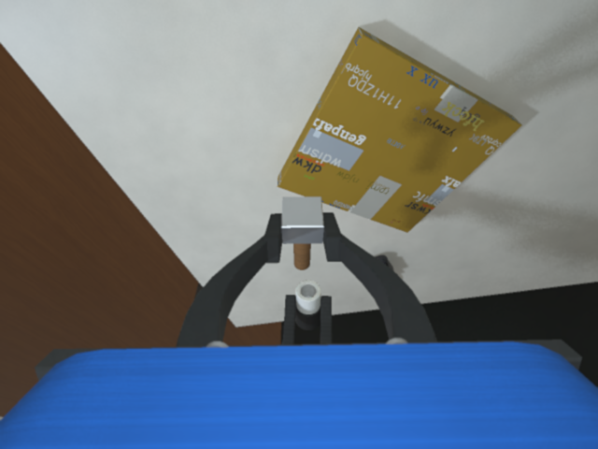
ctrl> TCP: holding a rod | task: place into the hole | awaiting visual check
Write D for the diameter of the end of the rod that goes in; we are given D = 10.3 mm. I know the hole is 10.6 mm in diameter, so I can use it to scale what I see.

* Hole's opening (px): [308, 290]
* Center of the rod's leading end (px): [302, 263]
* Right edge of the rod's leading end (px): [310, 263]
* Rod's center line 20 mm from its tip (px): [302, 244]
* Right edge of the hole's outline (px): [316, 290]
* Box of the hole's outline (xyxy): [300, 283, 316, 296]
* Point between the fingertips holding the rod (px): [302, 223]
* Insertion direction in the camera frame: [0.02, 0.74, 0.67]
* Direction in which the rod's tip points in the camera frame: [0.00, 0.65, 0.76]
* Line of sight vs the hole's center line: 35°
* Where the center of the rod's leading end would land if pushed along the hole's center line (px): [302, 285]
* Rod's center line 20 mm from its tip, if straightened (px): [301, 241]

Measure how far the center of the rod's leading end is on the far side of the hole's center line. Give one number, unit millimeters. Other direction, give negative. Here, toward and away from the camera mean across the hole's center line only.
4.0

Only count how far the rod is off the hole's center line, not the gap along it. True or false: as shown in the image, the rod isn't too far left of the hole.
False

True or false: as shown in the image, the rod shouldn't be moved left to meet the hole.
True

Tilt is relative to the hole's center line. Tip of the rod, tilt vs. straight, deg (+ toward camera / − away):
-7°

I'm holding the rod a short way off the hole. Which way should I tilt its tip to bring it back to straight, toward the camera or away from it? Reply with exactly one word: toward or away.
toward
